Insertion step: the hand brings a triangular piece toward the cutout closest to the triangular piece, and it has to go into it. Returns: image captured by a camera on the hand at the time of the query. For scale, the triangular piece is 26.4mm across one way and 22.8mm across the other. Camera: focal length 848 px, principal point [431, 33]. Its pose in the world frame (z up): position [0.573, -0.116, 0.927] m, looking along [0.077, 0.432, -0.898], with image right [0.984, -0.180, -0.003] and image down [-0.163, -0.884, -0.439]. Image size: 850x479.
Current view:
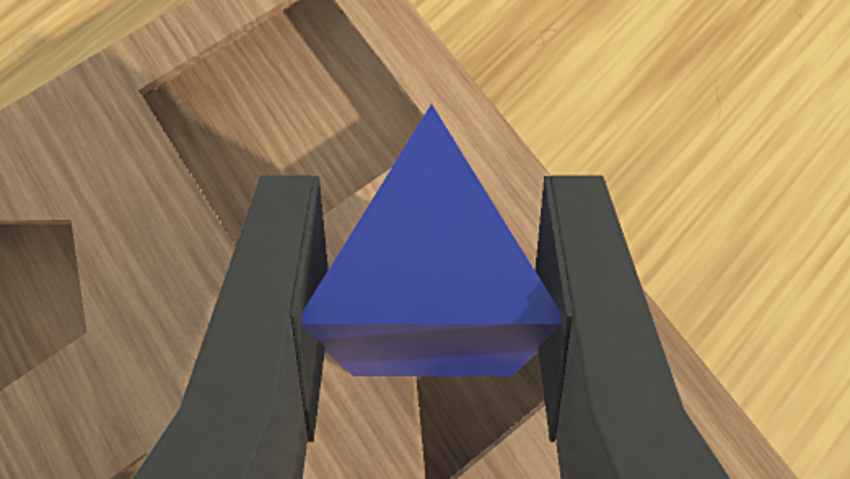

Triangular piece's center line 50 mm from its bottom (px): [431, 273]
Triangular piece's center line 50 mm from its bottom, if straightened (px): [431, 273]

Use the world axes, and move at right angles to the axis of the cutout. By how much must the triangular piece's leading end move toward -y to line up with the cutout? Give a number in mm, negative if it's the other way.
9.2

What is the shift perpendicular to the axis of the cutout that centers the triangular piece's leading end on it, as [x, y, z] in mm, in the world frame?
[5.1, -9.2, 0.0]
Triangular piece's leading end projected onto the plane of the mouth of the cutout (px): [432, 328]

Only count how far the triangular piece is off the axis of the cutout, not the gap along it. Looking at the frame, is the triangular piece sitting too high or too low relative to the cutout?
Too high
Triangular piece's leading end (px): [432, 328]

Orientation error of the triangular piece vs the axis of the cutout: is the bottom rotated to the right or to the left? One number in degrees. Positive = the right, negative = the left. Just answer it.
0

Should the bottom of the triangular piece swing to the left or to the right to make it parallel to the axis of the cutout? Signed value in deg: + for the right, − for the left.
0

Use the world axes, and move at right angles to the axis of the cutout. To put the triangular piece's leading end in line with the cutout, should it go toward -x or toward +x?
+x

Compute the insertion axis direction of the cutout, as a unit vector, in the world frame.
[0.00, 0.00, -1.00]

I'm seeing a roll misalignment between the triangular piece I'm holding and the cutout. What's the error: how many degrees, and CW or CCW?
36° CW

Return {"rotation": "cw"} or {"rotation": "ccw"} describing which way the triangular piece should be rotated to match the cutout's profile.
{"rotation": "ccw"}
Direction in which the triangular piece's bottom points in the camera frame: [0.00, 0.44, 0.90]

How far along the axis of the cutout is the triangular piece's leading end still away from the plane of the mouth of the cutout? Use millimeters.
Hard to tell from nearly end-on: probably 0 to 5 mm. A look from the side would settle it.

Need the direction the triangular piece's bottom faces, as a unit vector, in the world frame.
[0.00, 0.00, -1.00]
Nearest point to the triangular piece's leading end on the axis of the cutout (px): [473, 379]
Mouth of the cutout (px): [473, 379]
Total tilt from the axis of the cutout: 0°
